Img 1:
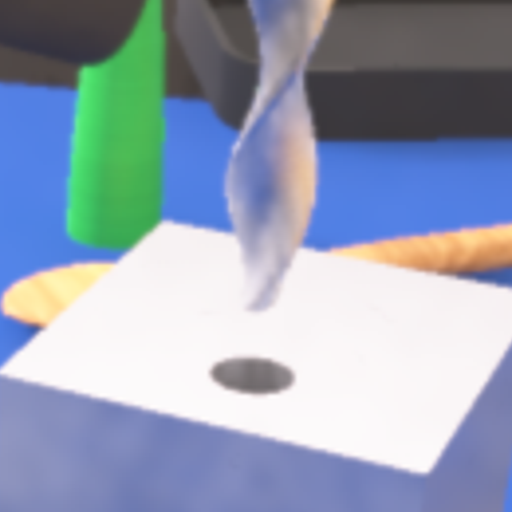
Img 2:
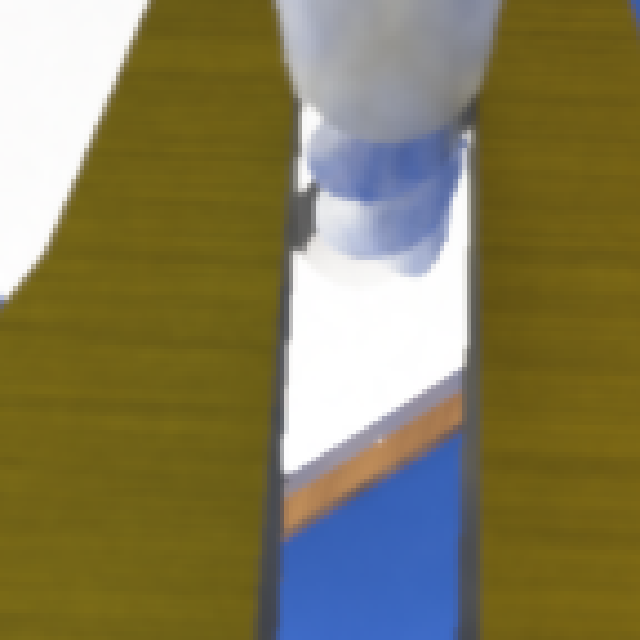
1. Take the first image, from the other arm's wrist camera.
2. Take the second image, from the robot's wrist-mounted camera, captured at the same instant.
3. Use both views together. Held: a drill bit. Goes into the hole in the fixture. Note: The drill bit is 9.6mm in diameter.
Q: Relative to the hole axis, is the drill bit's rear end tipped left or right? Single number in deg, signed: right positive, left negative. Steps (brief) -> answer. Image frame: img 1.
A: Bottom at [260, 295]
30 mm back along its center line: [285, 28]
If it were straight, that would be at [286, 29]
The difference has a component of 0.5 px left
At about 9.8 px/mm, that's 0.5 / 9.8 = 0.1 mm
Its rear end leans asin(0.1 / 30) = 0° that way
Answer: 0

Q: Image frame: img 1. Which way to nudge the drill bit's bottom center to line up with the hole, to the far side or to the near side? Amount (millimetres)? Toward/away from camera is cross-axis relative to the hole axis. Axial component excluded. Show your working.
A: Bottom at [260, 295], hole at [252, 375]
Gap along the axis ≈ 11.1 mm
Pushed straight in, it lands at [251, 385]
Its miss has a component of 10.0 px to the near side
Scale that way ≈ 3.91 px/mm
Offset = 10.0 / 3.91 = 2.6 mm
Answer: Far side, 2.6 mm
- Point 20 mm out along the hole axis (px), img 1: [268, 211]
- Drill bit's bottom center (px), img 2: [382, 226]
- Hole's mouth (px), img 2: [356, 225]
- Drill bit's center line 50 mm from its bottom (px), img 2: [386, 85]
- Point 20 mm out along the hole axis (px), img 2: [355, 183]
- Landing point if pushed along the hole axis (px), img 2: [382, 247]
